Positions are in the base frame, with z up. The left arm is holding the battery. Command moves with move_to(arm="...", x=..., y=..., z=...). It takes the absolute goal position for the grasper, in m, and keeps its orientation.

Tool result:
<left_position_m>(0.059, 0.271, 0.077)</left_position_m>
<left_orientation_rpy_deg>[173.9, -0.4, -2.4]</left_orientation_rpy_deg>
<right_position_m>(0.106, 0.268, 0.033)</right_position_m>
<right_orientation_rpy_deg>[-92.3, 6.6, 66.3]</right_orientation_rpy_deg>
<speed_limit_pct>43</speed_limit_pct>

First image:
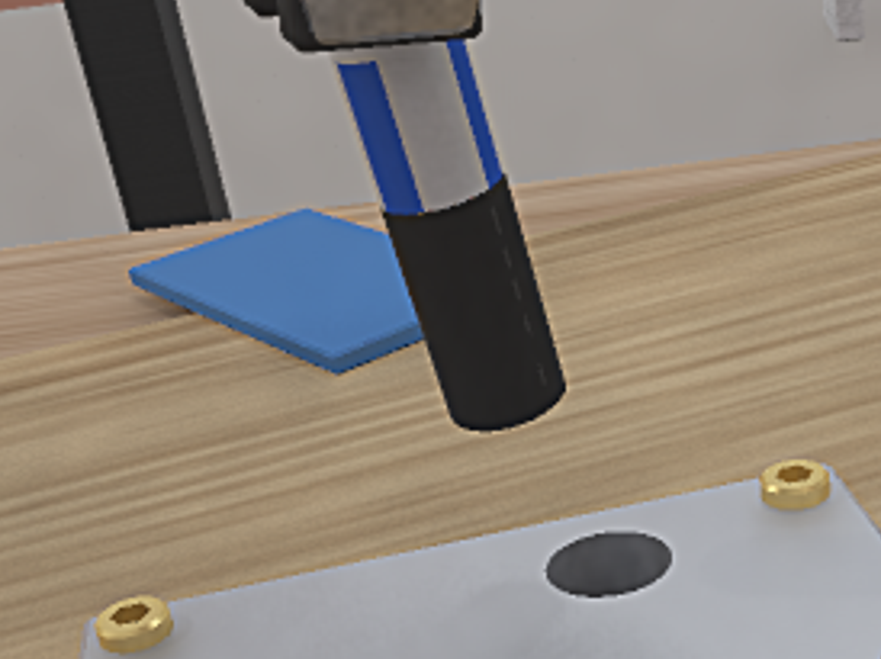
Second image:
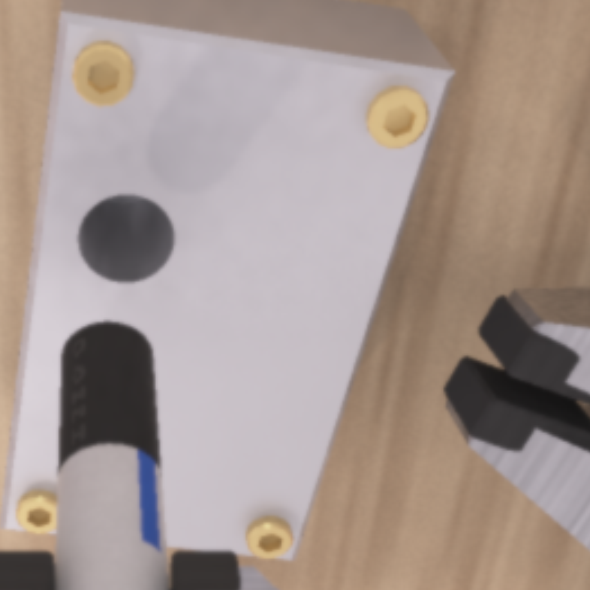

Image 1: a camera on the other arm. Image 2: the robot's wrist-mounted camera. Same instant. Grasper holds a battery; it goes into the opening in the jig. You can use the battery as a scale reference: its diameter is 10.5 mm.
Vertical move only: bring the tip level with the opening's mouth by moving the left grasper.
move_to(arm="left", x=0.059, y=0.271, z=0.060)
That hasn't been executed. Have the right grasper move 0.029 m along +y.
move_to(arm="right", x=0.106, y=0.297, z=0.033)
